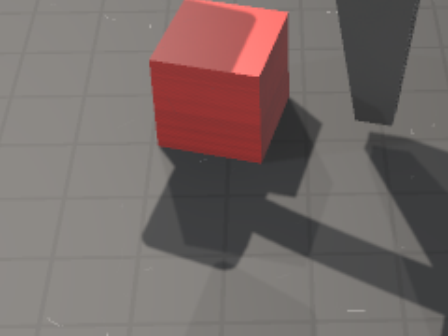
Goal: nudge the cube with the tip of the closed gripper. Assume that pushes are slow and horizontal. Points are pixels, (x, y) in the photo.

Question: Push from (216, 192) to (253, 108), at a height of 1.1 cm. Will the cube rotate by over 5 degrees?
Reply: Yes.
